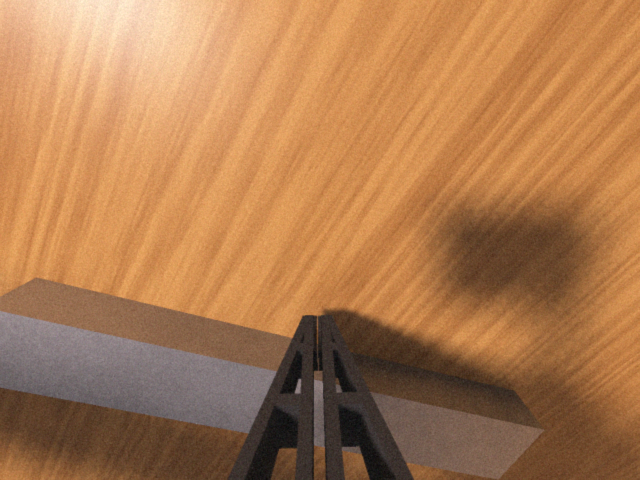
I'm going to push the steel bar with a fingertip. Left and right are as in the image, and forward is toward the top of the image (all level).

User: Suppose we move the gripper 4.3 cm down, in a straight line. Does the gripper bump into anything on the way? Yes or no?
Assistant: Yes

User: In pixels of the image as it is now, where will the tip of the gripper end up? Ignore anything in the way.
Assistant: (316, 271)
